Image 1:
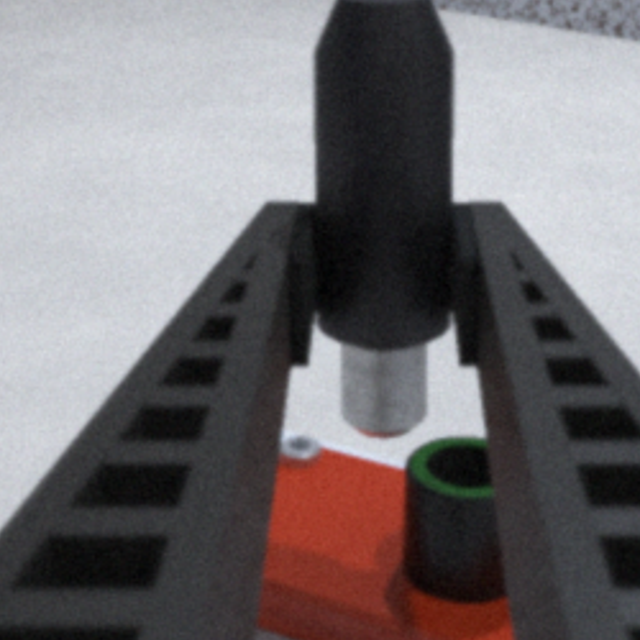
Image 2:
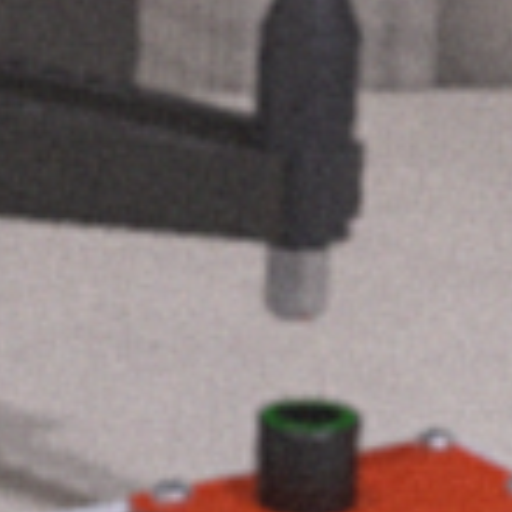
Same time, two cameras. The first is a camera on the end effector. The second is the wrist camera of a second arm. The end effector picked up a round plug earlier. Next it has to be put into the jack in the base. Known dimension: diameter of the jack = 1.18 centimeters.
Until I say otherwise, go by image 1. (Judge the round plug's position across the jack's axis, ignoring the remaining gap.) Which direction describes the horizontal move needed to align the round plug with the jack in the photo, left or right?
Right
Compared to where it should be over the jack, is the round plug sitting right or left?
left
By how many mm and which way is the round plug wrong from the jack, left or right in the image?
11.3 mm left
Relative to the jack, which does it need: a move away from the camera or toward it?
away
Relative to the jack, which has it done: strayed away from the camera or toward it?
toward
